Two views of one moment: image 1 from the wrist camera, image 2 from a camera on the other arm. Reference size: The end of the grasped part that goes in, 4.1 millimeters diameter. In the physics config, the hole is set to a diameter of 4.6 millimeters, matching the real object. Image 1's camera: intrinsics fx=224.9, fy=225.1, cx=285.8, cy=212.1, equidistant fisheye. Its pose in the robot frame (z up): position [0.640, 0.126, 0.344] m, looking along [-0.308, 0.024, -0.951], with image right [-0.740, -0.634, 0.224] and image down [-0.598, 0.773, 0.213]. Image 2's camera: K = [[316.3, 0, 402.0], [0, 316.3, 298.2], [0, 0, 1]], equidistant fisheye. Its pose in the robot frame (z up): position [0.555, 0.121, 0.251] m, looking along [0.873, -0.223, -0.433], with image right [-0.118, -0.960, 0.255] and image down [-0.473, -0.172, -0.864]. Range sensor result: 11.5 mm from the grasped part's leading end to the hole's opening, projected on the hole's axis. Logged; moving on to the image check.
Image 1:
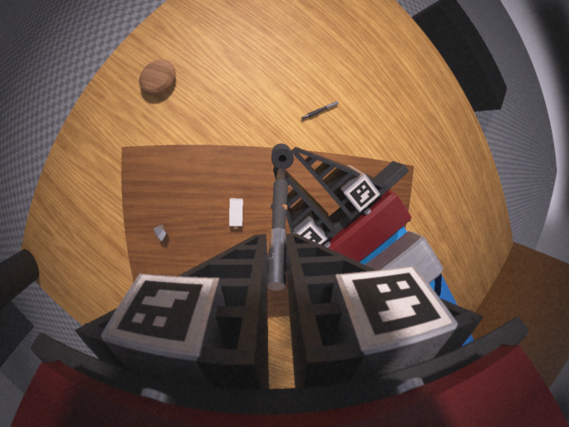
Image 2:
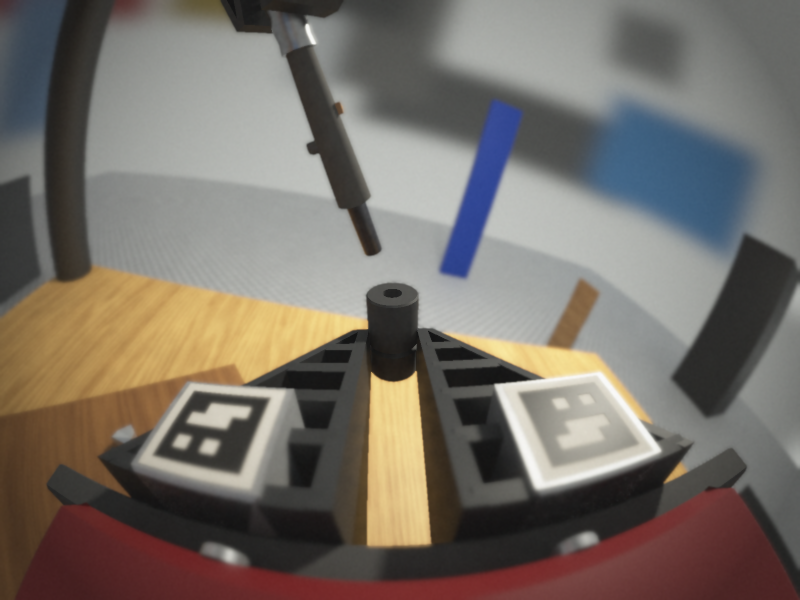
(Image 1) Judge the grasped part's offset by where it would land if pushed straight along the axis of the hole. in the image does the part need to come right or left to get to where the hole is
right

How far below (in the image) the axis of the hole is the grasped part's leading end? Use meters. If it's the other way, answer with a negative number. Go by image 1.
0.0046

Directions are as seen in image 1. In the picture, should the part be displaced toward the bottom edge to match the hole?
No

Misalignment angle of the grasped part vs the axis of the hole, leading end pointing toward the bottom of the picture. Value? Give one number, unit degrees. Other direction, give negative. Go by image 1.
-19

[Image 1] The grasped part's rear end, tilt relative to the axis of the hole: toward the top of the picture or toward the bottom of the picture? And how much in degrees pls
down, 19°

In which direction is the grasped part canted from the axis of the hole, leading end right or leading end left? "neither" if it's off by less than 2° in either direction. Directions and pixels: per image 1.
right

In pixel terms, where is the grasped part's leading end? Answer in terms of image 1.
(281,171)

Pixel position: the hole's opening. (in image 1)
(282,158)

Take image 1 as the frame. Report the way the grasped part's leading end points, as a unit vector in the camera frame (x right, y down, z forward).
[0.01, -0.68, 0.73]

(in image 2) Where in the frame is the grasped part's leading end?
(373,251)

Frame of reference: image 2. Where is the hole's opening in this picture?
(392,293)

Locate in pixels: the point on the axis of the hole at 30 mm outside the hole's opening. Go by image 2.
(390,162)

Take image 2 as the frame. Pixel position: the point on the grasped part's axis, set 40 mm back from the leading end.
(304,64)

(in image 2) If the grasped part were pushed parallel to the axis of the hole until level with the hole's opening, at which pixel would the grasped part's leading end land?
(375,298)

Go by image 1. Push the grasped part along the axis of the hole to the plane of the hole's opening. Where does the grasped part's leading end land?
(280,166)

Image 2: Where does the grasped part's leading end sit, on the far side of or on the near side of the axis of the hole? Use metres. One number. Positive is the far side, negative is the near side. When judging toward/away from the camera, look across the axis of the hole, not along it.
-0.0025

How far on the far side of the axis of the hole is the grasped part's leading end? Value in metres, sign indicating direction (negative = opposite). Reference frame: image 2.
-0.0025

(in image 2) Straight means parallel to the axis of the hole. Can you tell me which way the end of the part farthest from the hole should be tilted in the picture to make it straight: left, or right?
Right
